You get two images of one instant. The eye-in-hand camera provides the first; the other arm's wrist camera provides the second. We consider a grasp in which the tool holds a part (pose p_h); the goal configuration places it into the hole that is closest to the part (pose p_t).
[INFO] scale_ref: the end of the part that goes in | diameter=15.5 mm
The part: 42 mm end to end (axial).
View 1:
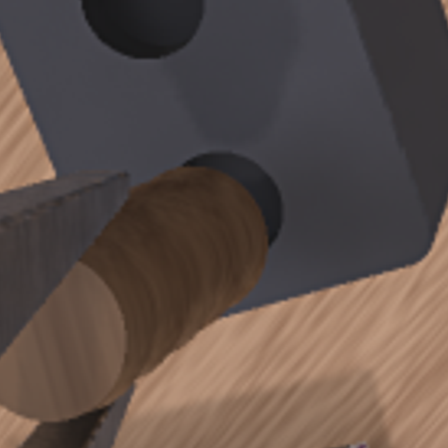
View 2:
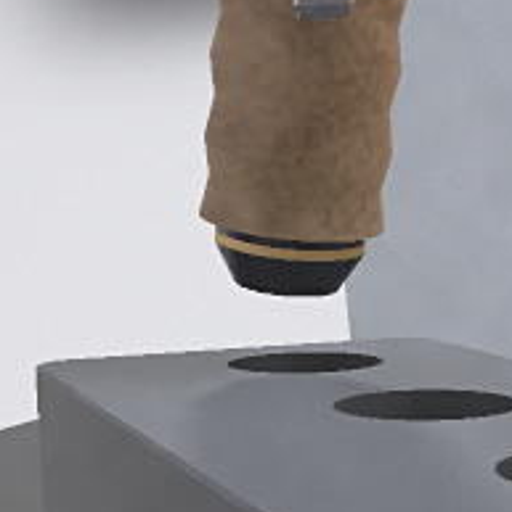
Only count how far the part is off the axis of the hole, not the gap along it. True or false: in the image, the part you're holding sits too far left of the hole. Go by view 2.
True

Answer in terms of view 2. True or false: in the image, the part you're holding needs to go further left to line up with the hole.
False

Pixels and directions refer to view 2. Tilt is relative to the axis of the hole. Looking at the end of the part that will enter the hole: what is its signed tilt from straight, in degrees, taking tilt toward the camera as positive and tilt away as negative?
-9°

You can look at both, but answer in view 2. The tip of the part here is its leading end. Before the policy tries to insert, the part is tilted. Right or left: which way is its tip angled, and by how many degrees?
Left, 6 degrees

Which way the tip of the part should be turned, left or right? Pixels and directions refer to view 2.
It should be turned to the right.

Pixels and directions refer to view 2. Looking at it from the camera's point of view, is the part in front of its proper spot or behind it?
front

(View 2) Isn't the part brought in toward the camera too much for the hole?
Yes
